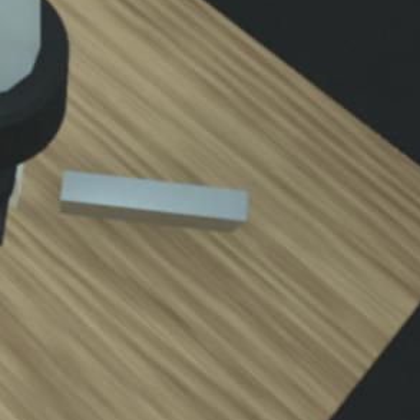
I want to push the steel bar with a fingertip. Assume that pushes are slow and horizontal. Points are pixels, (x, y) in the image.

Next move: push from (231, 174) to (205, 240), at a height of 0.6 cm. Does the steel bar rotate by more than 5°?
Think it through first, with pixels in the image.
In the image, it goes mostly down.
The center of mass is at (150, 202). Projected to the push's height, it's at (147, 206).
The push's line passes right of the center of mass.
Pushing down, right of the center of mass, turns it clockwise.
Answer: Yes
